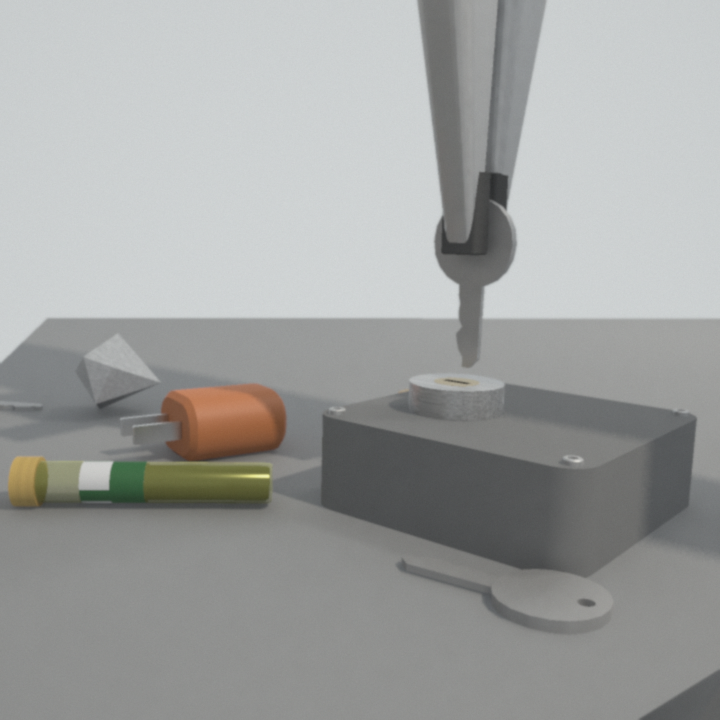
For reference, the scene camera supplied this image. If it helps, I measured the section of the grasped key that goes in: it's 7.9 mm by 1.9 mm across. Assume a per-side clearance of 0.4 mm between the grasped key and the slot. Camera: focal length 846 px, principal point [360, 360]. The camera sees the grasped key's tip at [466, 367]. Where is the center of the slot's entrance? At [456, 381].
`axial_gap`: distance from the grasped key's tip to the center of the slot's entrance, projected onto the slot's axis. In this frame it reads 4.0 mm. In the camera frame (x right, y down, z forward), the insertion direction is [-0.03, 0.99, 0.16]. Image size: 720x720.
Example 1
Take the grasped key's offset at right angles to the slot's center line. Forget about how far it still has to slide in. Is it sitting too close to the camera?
No
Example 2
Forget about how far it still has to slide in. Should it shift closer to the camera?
Yes
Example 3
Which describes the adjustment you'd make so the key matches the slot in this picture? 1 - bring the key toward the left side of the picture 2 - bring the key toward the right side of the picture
1
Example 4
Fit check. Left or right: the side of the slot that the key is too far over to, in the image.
Right
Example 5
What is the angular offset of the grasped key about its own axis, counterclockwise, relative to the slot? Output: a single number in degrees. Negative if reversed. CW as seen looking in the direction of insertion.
3
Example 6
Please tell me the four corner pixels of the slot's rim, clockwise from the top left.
[442, 380], [447, 379], [471, 383], [466, 384]
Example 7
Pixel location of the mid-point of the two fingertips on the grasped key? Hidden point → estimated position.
[473, 254]
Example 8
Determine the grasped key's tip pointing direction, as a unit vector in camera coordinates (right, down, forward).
[-0.04, 0.98, 0.17]
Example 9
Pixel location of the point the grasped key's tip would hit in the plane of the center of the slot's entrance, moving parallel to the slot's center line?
[465, 379]
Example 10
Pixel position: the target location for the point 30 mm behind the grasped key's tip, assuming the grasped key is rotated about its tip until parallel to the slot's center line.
[471, 269]
